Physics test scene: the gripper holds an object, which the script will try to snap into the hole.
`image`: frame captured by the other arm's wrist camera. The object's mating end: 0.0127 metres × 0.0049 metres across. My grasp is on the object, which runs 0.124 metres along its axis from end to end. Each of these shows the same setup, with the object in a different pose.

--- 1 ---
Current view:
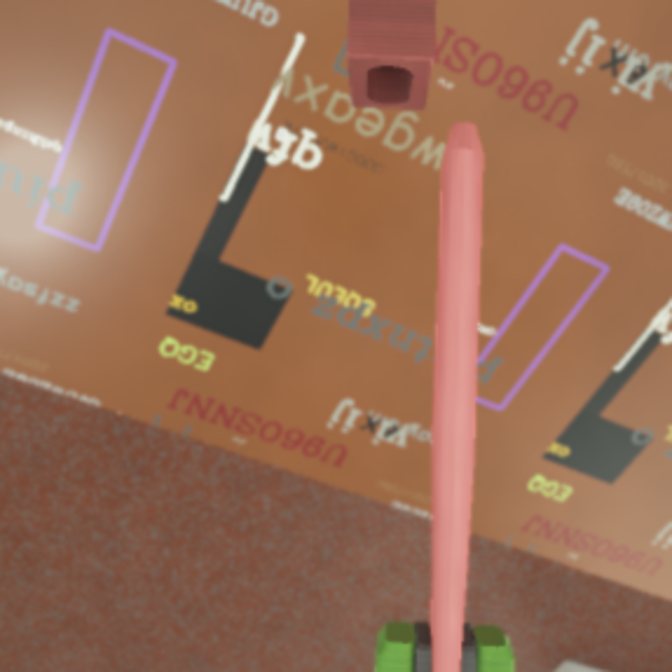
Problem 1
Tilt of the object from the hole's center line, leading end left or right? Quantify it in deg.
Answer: Left, 0.1°
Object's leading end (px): [462, 130]
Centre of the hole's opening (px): [388, 86]
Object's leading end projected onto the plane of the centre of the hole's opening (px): [464, 89]

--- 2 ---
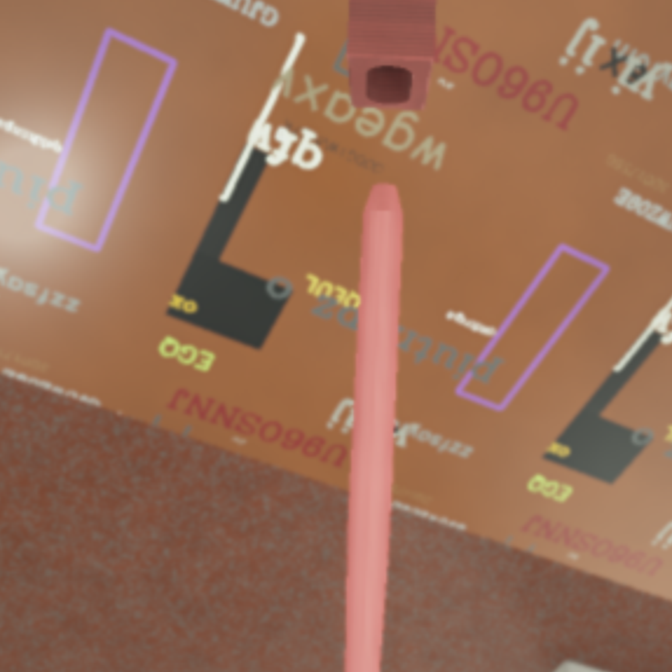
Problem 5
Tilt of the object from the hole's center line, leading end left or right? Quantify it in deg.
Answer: 0.0°
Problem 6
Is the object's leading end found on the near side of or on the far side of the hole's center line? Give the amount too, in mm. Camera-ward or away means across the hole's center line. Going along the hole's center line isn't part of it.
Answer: 0.0 mm
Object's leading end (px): [384, 191]
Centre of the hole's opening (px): [388, 86]
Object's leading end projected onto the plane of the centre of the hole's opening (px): [388, 86]

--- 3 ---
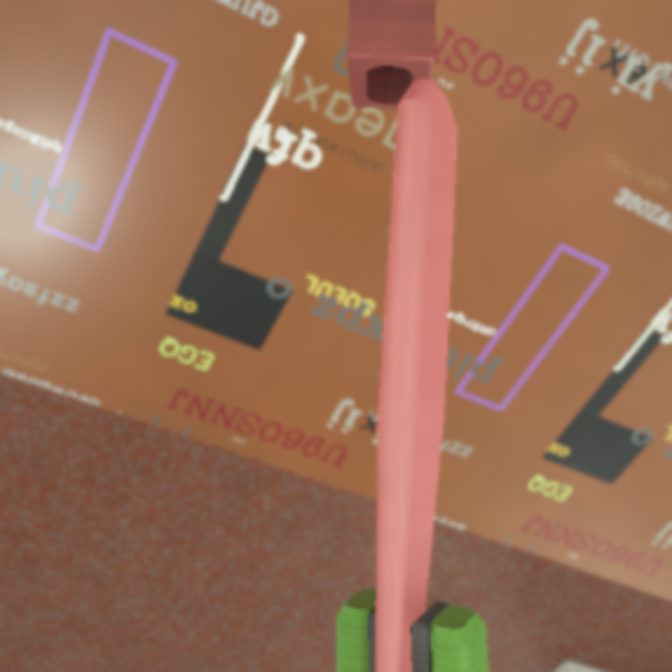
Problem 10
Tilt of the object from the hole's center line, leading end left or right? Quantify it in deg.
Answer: Right, 1.0°
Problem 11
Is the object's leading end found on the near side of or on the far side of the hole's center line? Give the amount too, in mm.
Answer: Far side, 0.2 mm
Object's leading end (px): [430, 91]
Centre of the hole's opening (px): [388, 86]
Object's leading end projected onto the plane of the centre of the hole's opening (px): [430, 88]

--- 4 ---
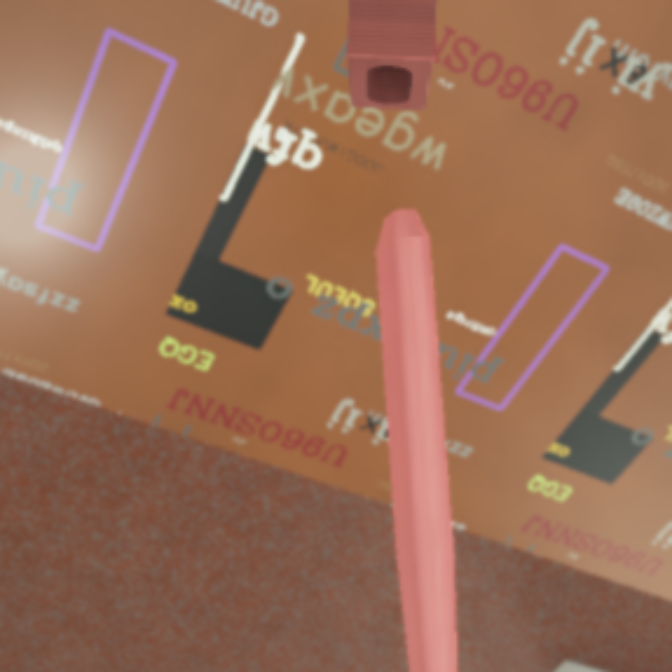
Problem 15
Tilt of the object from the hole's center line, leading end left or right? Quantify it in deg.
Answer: Left, 6.4°
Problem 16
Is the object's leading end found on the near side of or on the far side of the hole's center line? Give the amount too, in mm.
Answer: Far side, 0.7 mm
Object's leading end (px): [399, 215]
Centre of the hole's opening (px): [388, 86]
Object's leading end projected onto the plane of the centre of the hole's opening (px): [405, 88]
